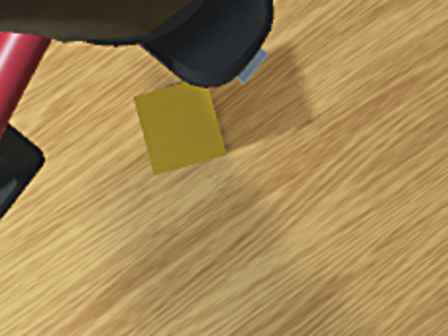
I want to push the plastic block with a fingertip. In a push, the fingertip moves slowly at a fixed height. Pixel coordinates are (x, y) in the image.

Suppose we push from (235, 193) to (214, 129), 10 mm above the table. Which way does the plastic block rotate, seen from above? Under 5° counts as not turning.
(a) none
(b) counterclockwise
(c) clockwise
b
